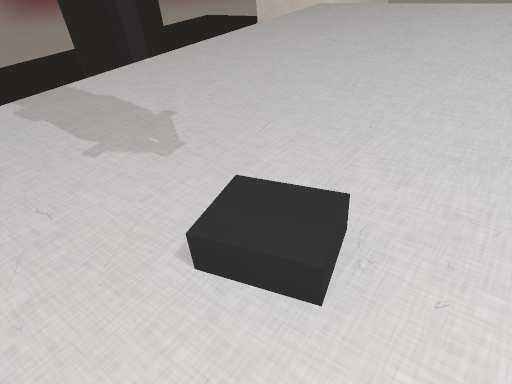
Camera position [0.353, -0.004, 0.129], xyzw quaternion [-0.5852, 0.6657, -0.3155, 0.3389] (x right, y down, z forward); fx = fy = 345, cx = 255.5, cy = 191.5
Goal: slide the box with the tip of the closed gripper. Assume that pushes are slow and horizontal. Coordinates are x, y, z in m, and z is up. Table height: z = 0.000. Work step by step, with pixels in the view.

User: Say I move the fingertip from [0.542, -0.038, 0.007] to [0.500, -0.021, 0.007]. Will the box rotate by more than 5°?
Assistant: Center of mass: [272, 231]
Path: [298, 173] to [281, 216]
The line of the push goes through the center of mass.
That leaves almost no lever to turn it.
Answer: No
